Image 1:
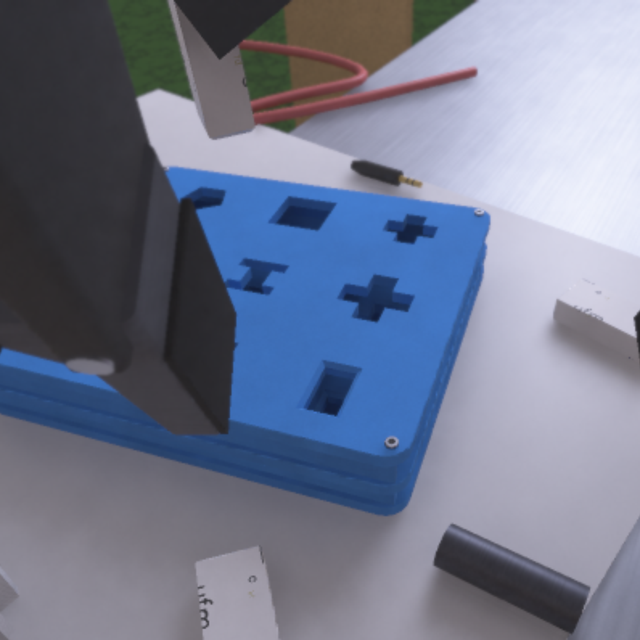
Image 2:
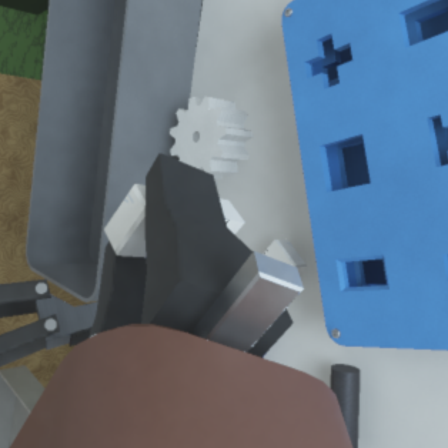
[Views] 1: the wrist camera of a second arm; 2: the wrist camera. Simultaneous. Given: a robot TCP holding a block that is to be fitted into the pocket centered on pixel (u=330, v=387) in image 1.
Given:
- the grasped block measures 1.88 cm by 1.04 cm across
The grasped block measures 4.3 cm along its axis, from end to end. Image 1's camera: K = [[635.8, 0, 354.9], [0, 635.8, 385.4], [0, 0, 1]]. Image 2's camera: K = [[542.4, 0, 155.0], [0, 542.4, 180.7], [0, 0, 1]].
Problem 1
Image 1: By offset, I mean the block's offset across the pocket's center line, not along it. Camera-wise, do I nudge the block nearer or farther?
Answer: nearer

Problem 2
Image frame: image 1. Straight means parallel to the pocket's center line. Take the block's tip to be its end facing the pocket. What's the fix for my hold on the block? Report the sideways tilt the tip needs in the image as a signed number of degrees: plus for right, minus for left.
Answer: -4°

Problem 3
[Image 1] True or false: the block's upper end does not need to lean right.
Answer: false

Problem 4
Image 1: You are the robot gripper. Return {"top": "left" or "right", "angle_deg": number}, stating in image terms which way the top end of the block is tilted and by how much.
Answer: {"top": "left", "angle_deg": 4}

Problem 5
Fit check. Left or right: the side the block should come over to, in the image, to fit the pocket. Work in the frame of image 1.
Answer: Right

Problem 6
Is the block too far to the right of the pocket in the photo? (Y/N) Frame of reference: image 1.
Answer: N

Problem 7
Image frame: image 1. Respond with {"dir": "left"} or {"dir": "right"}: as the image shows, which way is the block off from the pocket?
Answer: {"dir": "left"}

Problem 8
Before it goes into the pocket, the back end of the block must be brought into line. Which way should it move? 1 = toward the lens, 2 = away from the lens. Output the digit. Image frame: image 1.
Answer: 1

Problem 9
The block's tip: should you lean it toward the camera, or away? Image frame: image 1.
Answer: away
